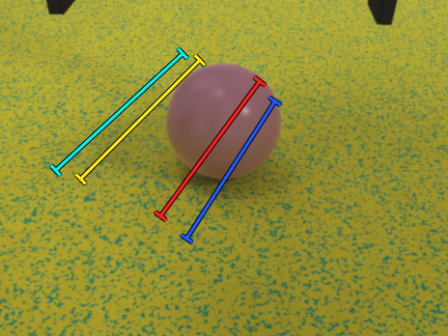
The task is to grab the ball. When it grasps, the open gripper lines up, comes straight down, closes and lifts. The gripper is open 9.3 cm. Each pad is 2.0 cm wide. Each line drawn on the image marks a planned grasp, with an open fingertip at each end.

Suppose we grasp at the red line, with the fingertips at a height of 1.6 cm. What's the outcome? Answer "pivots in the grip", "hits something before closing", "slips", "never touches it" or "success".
success
